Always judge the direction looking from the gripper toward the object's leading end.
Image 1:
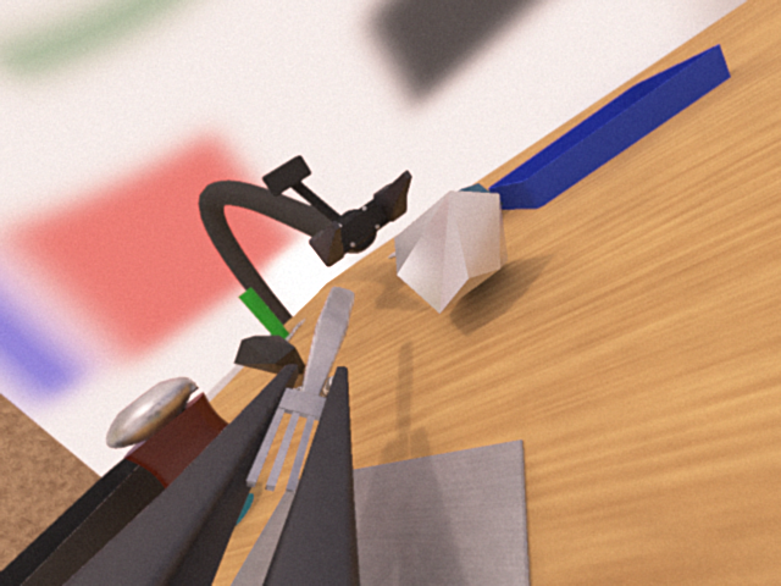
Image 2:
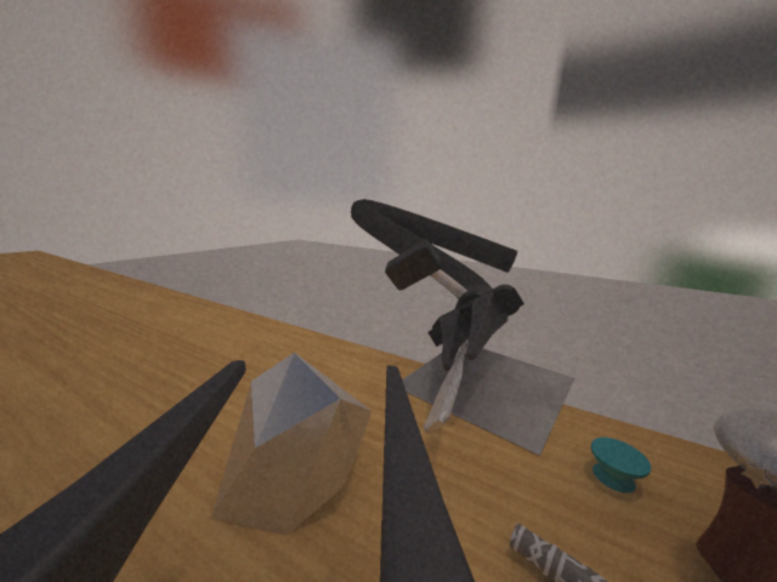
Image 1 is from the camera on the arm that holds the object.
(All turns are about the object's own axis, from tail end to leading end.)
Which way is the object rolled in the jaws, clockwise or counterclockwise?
clockwise

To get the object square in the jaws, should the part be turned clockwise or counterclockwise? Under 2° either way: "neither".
counterclockwise
